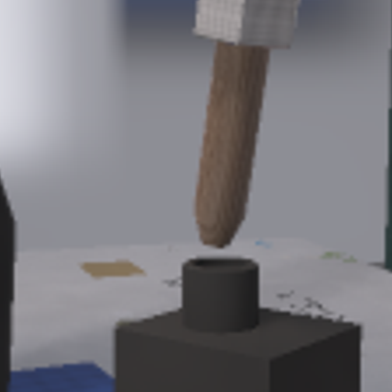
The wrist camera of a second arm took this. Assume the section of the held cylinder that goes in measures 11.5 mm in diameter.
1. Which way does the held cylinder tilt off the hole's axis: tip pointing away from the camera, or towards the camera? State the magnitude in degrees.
Away, 9°
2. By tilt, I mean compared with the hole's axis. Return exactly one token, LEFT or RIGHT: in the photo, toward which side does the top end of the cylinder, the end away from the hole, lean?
RIGHT
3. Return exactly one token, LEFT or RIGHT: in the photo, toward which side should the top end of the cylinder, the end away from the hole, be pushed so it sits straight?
LEFT
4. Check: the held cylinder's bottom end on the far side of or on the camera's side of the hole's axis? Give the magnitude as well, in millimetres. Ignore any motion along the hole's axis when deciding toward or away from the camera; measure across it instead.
Can't tell exactly from this view: somewhere between 0 mm and 17 mm to the far side. A closer look or another angle would help.
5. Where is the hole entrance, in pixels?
(220,262)
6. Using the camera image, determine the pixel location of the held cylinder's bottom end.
(215,242)
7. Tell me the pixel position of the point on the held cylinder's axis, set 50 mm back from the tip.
(247,14)
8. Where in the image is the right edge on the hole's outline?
(249,263)
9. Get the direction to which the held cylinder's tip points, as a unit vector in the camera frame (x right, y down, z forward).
[-0.13, 0.94, 0.31]
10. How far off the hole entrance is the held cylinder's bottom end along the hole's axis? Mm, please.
3 mm
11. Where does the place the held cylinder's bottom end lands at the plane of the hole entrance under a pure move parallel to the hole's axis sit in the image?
(215,256)
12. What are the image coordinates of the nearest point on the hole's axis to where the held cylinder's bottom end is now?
(221,248)
